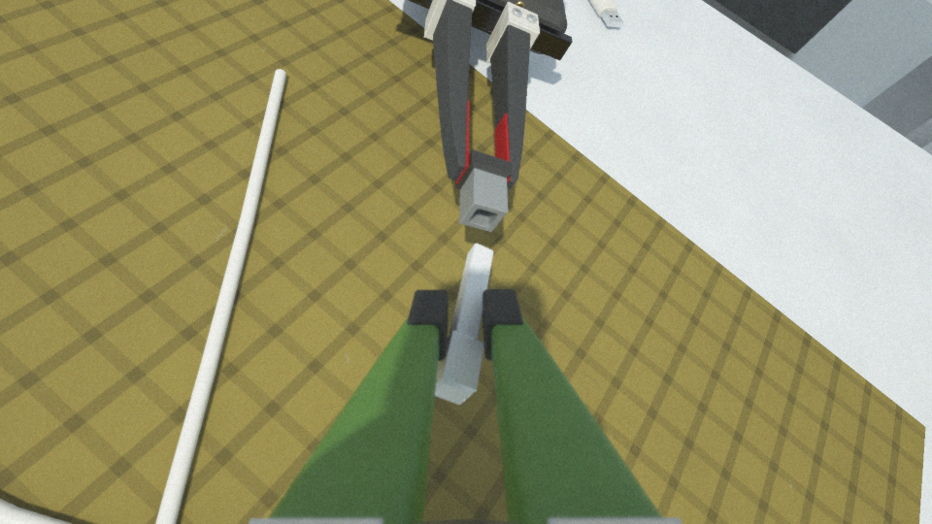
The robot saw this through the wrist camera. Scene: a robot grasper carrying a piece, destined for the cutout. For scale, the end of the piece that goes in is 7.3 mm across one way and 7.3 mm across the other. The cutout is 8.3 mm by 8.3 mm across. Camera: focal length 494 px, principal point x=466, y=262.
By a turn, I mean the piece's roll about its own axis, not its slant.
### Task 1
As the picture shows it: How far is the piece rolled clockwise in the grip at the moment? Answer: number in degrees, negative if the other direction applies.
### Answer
25
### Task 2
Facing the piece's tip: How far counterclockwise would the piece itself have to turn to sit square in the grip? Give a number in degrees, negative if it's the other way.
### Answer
-25
